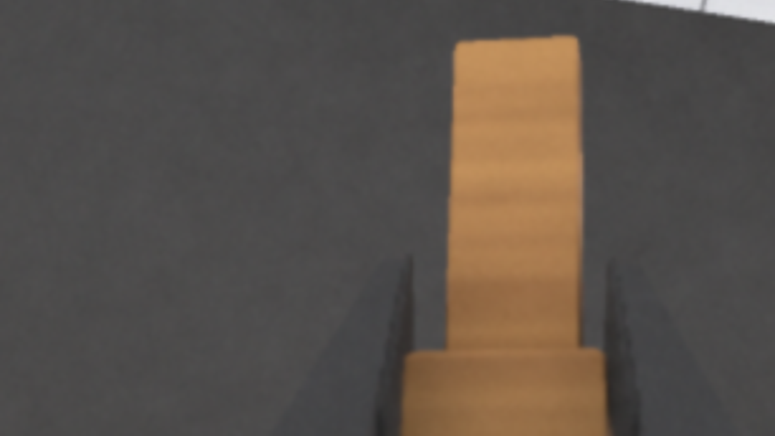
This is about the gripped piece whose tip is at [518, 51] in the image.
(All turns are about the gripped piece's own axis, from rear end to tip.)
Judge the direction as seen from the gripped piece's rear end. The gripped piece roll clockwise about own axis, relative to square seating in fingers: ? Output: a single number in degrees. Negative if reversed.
-7.3
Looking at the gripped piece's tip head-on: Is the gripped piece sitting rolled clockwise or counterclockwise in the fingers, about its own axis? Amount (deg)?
7.3 deg clockwise
